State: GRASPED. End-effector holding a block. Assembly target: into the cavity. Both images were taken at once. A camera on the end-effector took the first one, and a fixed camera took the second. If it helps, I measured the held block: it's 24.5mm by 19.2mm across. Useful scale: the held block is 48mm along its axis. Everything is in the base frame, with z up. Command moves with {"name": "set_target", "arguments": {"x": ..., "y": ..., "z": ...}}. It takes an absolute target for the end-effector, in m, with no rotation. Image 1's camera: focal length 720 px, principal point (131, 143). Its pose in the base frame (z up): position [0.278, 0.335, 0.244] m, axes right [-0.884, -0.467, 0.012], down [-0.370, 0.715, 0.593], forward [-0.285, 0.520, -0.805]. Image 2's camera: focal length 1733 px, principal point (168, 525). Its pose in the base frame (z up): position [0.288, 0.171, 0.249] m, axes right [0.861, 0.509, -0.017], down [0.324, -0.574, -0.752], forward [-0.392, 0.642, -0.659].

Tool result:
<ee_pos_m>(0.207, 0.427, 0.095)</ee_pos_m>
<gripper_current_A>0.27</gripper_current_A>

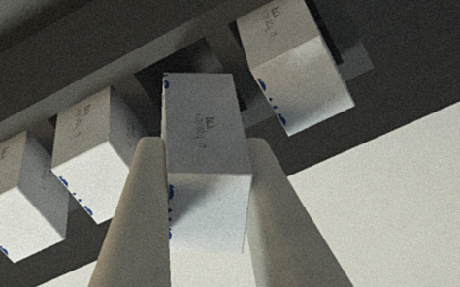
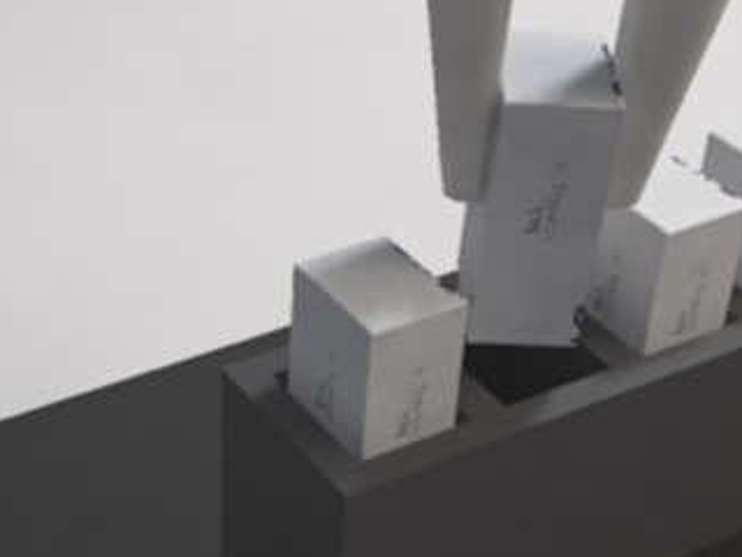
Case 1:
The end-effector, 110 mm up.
{"name": "set_target", "arguments": {"x": 0.207, "y": 0.427, "z": 0.205}}

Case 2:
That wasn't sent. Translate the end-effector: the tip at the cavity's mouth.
{"name": "set_target", "arguments": {"x": 0.208, "y": 0.427, "z": 0.086}}

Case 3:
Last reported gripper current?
0.27 A
